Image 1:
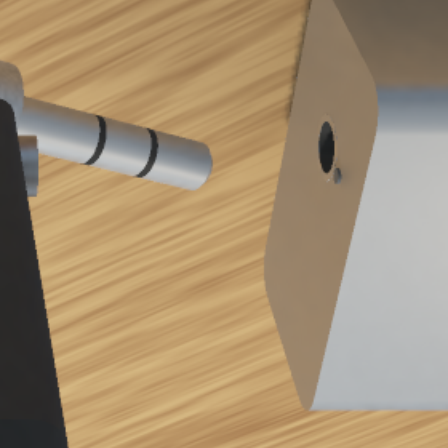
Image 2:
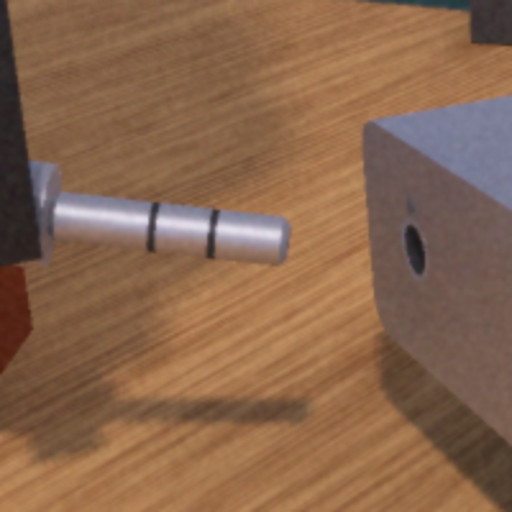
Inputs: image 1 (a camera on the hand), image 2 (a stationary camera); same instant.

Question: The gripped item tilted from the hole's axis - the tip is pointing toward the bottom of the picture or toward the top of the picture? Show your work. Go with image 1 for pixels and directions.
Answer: Tip at (202, 167)
20 mm back along its center line: (68, 134)
If it were straight, that would be at (47, 167)
The difference has a component of 33.2 px toward the top of the picture
At about 7.92 px/mm, that's 33.2 / 7.92 = 4.2 mm
Its tail end leans asin(4.2 / 20) = 12° that way, so its tip points toward the bottom of the picture
Final answer: Down

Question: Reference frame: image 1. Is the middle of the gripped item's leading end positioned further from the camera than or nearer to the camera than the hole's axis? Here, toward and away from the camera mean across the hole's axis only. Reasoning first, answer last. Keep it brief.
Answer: Image 1: tip at (202, 167), hole at (326, 147)
Image 2: tip at (288, 242), hole at (415, 249)
Let g be the gap along the axis, d the offset away from image 1's camera, and s the offset downward in image 1
s ≈ 2.7 mm
In image 1 it looks 15.4 mm out along the axis: 0.96 g + 0.29 d = 15.4
In image 2 it looks -4.2 mm across the axis (down is positive): 0.97 d - 0.25 s = -4.2
Solving: g = 17.1 mm, d = -3.6 mm
Final answer: Nearer

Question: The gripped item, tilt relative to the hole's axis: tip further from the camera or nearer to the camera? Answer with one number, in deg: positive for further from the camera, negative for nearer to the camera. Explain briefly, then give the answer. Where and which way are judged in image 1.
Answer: If it were straight, the gripped item would be seen about 78° from end-on
It's seen about 56° from end-on
Its tail end leans 78 - 56 = 22° nearer to the camera, so its tip points further from the camera
Final answer: 22
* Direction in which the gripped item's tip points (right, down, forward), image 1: [0.90, 0.22, 0.37]
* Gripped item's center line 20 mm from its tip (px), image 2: (130, 224)
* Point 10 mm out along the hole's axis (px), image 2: (344, 264)
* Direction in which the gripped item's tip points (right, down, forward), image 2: [0.99, 0.11, 0.08]
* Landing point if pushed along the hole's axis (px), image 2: (412, 217)
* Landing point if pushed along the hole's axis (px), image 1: (335, 167)

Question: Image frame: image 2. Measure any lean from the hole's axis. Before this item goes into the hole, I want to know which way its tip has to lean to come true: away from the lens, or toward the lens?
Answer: Away from the lens
